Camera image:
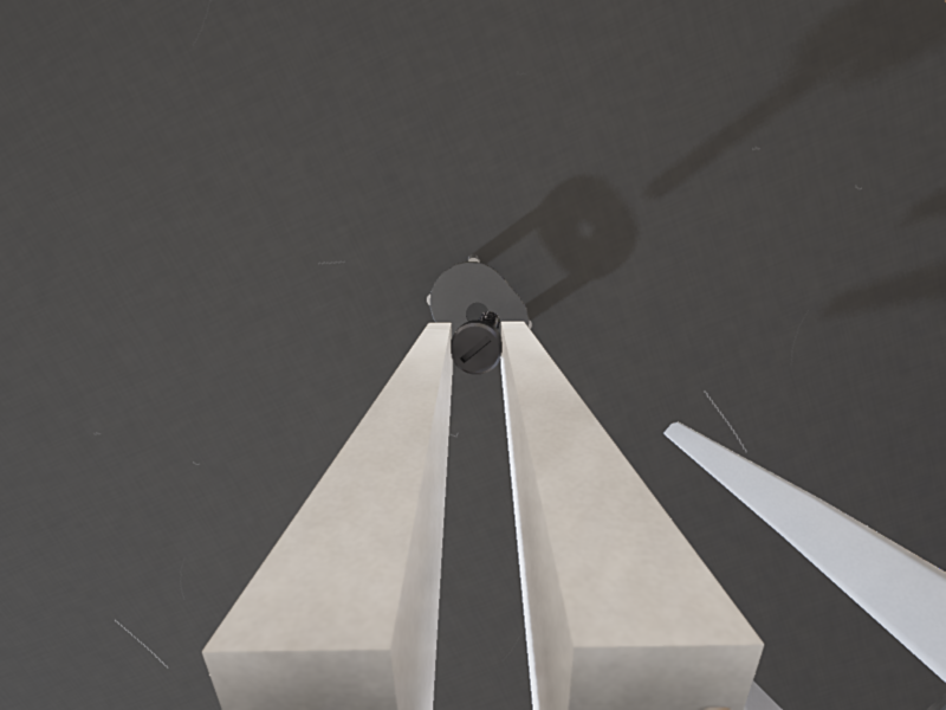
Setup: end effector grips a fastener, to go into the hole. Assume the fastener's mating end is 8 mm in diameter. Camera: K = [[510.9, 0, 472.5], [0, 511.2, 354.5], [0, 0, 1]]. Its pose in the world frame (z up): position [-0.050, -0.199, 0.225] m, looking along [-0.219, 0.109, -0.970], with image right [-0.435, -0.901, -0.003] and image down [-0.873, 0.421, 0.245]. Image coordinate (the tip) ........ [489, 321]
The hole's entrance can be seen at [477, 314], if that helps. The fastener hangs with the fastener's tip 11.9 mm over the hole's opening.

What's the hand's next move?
Tilt the fastener's back end 6.9° to the right, pivoting on its tip. Shift the fastener 4 mm to the left and 1 mm toward the top of the picture. Then push it straight in.
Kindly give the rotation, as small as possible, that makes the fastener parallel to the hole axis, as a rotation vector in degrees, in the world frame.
[6, -3, 0]
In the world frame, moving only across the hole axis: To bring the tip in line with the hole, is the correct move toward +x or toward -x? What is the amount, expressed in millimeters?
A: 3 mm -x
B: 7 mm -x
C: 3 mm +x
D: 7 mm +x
C
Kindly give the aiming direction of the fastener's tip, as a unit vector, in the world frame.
[-0.05, -0.11, -0.99]
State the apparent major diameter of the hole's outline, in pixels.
23
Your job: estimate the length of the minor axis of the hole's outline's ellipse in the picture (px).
23
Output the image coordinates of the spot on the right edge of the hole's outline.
[489, 314]
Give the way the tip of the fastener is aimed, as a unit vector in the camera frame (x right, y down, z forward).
[0.12, -0.24, 0.96]
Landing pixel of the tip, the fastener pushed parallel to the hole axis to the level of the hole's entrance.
[488, 315]
